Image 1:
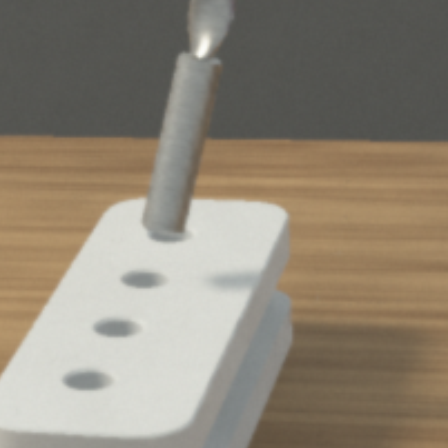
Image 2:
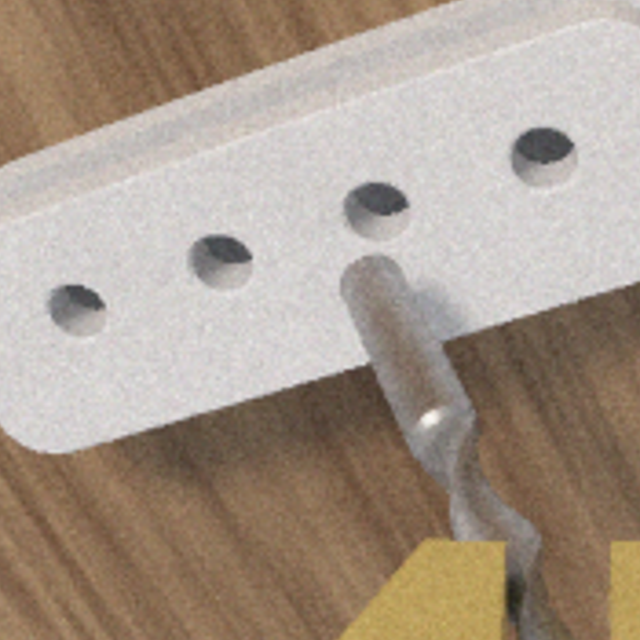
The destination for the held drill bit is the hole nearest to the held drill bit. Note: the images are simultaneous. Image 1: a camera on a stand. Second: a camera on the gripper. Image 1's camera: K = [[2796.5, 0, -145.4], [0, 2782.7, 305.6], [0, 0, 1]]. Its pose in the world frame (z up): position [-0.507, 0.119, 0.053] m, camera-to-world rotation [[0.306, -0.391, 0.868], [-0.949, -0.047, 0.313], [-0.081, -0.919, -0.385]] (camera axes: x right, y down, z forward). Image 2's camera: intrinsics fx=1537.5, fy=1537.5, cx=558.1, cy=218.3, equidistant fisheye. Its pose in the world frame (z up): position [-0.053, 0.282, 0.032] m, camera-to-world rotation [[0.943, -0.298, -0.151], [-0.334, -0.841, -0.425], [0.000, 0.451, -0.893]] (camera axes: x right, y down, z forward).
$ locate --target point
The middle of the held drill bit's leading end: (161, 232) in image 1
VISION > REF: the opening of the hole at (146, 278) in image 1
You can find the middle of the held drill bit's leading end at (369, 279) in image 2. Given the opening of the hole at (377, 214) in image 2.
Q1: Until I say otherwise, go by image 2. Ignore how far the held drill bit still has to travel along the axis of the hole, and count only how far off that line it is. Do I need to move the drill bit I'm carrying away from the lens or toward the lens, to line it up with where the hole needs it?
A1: I need to move it toward the lens.
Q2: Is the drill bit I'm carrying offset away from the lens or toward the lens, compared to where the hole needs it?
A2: It's offset away from the lens.
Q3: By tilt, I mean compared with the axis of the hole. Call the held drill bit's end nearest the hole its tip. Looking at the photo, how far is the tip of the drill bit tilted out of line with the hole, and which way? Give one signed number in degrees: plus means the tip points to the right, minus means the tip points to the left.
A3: -21°
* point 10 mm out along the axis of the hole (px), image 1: (143, 221)
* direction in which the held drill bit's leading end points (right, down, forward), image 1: [-0.20, 0.97, 0.16]
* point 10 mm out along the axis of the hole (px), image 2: (368, 256)
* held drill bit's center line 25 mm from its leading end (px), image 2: (436, 416)
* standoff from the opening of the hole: 9 mm
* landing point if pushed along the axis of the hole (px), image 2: (377, 241)
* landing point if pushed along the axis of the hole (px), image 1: (164, 282)
